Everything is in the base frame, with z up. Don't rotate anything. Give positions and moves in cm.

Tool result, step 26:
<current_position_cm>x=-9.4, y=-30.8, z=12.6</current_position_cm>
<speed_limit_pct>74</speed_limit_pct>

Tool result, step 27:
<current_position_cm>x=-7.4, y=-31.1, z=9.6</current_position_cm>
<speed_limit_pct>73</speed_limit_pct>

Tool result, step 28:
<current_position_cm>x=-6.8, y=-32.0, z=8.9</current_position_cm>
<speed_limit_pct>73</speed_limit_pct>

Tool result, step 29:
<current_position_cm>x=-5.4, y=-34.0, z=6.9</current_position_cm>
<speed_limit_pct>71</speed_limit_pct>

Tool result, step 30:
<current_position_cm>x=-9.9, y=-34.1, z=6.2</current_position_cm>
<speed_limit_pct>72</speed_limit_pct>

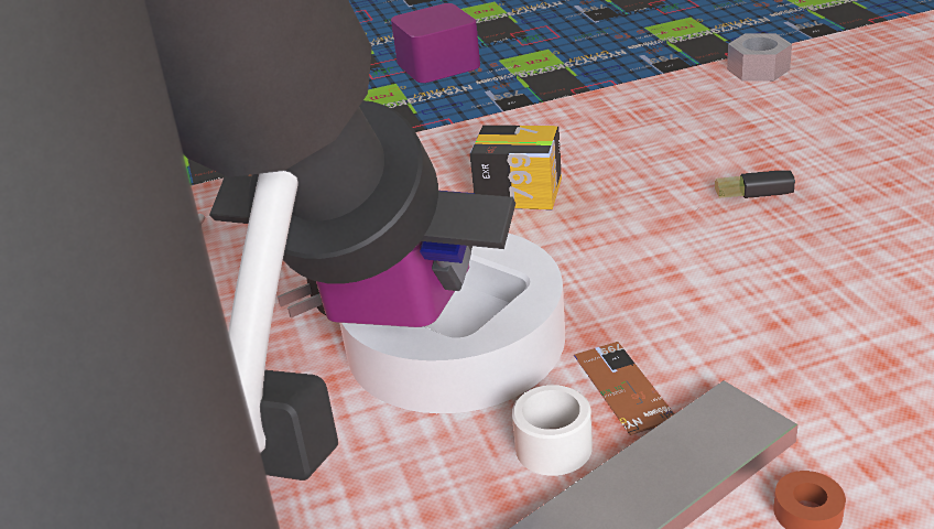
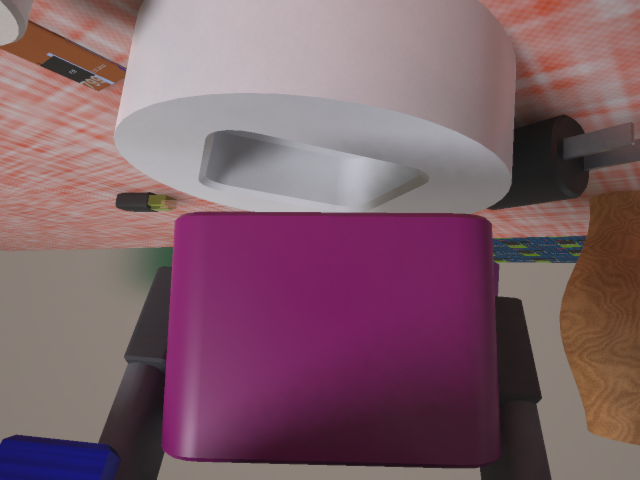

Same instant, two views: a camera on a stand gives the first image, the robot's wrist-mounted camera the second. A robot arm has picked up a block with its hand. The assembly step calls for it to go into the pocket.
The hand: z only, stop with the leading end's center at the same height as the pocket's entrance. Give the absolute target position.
x=-9.9, y=-34.1, z=4.0
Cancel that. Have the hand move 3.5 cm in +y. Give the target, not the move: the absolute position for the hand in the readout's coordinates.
x=-9.9, y=-30.6, z=6.2
